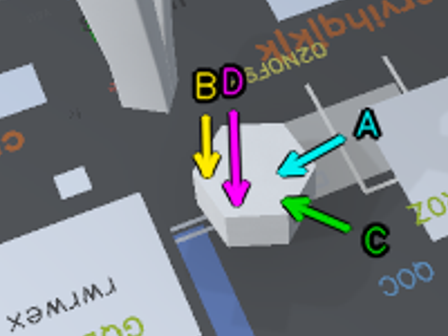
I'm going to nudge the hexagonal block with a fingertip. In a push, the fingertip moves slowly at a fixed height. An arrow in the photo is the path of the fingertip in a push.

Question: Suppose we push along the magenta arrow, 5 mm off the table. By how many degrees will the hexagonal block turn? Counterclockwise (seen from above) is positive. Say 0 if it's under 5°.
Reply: 22
